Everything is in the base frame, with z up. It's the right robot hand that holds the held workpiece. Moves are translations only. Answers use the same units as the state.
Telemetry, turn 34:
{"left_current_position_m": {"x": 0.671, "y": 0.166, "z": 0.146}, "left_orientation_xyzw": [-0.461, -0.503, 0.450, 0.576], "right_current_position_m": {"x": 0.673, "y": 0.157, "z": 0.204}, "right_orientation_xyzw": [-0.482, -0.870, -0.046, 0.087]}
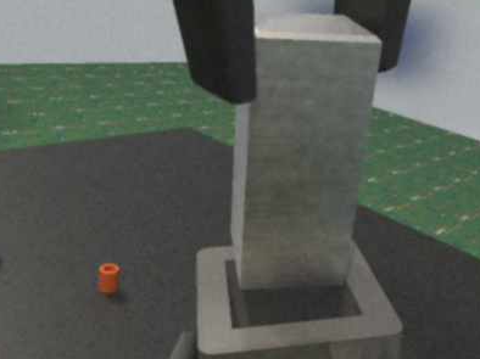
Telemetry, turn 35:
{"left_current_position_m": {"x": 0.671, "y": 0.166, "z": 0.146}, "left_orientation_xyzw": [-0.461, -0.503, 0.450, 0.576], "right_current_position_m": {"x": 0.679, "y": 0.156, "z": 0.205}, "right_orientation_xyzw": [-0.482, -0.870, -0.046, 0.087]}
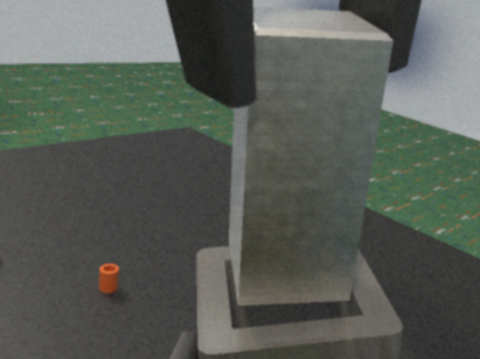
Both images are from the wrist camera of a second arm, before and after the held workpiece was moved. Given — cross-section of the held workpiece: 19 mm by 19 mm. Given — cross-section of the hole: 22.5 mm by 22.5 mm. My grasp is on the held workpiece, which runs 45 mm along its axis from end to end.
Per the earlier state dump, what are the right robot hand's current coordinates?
{"x": 0.679, "y": 0.156, "z": 0.205}
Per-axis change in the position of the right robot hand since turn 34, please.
{"x": 0.006, "y": -0.001, "z": 0.001}
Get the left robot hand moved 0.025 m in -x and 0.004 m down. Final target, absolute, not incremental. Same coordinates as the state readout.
{"x": 0.646, "y": 0.166, "z": 0.142}
